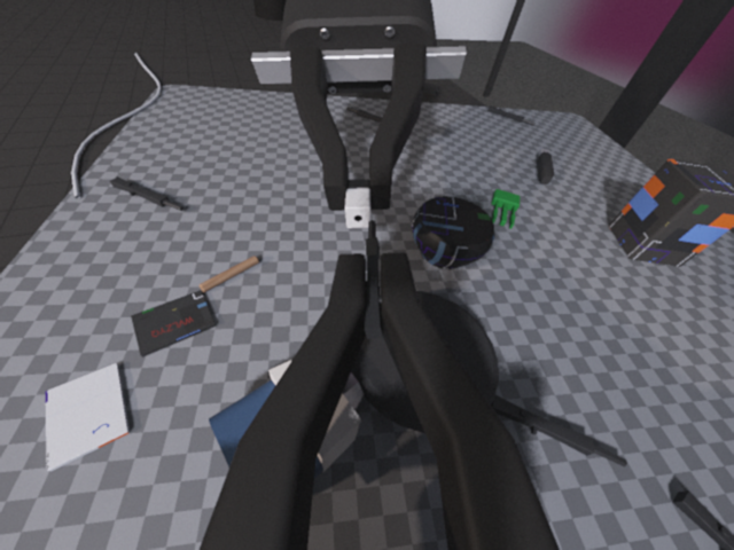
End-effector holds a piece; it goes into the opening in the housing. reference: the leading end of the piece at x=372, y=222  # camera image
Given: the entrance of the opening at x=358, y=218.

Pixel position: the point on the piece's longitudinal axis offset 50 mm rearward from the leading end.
x=373, y=317

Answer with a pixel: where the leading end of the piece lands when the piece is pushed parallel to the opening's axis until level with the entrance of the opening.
x=372, y=218

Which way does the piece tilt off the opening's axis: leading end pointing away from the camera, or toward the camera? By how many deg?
0.0°

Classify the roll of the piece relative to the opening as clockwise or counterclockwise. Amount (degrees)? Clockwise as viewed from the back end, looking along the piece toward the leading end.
Hard to tell from this view: probably between 7.0° clockwise and 34.0° counterclockwise. I'd look again from closer, or from another side.

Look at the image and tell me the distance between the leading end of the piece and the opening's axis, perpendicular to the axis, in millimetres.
6.3 mm
